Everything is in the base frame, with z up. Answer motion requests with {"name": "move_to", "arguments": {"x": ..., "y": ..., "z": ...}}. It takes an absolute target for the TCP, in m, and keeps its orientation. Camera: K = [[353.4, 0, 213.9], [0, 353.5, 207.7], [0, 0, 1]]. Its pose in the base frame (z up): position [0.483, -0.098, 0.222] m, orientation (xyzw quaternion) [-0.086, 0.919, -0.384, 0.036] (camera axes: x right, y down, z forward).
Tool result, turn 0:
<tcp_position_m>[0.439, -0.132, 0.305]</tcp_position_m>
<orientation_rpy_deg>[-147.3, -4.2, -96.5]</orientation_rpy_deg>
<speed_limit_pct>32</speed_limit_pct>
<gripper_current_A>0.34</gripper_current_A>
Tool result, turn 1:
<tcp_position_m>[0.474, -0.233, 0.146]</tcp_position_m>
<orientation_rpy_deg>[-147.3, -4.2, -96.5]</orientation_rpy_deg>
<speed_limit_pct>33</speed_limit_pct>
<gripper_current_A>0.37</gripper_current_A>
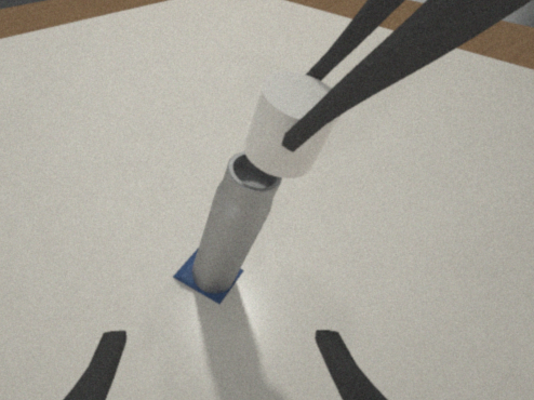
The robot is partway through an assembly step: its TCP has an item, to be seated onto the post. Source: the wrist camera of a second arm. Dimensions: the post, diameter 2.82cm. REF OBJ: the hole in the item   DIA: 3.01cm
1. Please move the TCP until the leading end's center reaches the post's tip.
{"name": "move_to", "arguments": {"x": 0.484, "y": -0.236, "z": 0.132}}

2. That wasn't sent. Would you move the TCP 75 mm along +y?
{"name": "move_to", "arguments": {"x": 0.474, "y": -0.158, "z": 0.146}}

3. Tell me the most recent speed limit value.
33%
